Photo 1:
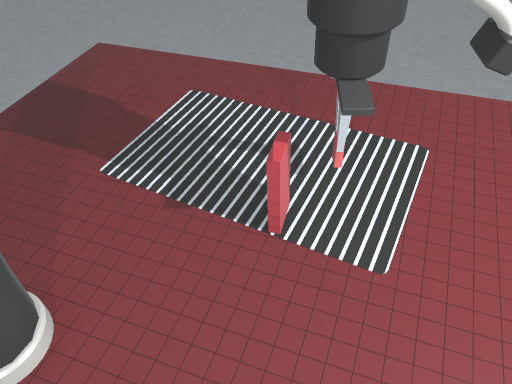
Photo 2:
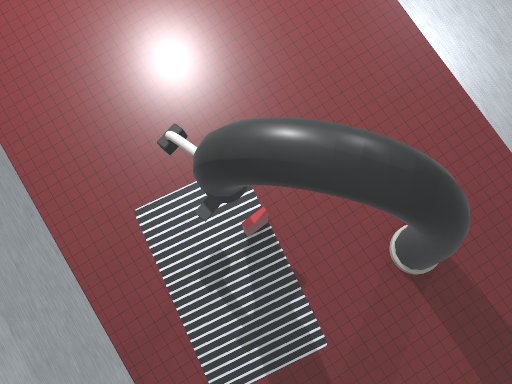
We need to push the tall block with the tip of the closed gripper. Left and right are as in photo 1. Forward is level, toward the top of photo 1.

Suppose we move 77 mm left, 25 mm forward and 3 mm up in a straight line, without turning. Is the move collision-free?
No.
